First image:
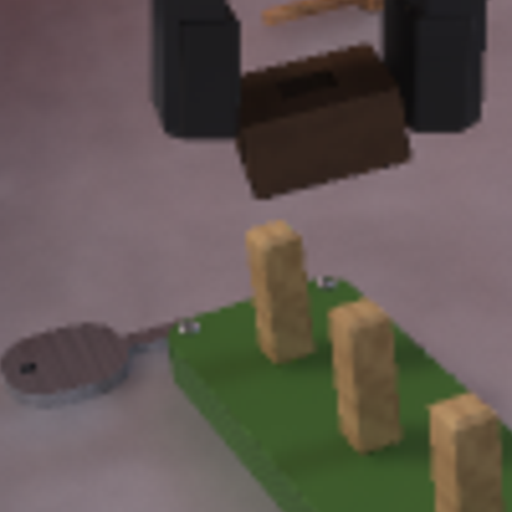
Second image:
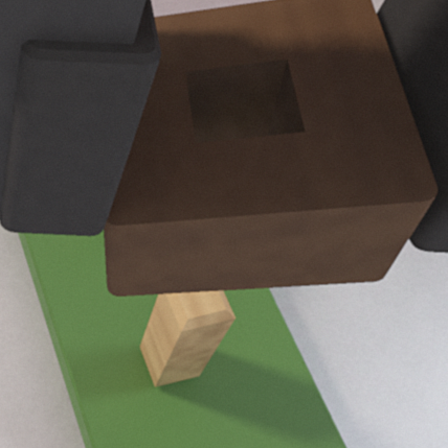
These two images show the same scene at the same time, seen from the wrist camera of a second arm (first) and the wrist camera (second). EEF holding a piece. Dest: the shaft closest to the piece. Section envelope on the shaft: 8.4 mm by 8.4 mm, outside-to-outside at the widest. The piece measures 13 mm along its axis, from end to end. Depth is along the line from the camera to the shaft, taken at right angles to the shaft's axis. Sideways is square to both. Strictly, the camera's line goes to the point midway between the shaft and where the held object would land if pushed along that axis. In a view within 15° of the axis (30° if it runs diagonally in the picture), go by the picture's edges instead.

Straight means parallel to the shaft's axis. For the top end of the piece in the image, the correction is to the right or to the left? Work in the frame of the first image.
right
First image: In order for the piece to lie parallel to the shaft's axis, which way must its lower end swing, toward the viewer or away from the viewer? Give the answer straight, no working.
Away
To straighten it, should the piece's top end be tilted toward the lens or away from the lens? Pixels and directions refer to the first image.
Toward the lens, 3 degrees.
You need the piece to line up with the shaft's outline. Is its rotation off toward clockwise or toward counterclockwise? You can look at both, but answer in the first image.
It's off toward clockwise.
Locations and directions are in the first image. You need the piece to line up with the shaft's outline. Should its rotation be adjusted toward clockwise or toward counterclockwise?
It should be adjusted toward counterclockwise.
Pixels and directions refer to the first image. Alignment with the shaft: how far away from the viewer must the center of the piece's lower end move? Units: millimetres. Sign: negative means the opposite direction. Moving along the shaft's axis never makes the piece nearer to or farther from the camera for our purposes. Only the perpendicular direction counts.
3.0
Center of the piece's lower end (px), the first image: (322, 154)
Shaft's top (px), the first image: (359, 309)
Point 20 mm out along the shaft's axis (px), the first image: (350, 209)
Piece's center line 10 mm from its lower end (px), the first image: (310, 99)
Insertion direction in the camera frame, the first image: [0.04, 0.78, 0.63]
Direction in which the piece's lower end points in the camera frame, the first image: [0.16, 0.79, 0.59]
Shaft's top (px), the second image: (199, 297)
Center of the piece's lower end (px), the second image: (224, 187)
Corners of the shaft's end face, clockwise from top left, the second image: (174, 285), (211, 276), (226, 309), (188, 319)
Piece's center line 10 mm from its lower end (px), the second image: (237, 122)
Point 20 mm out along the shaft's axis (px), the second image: (233, 227)
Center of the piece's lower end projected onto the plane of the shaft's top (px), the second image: (172, 311)
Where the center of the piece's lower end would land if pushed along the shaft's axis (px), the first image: (338, 319)
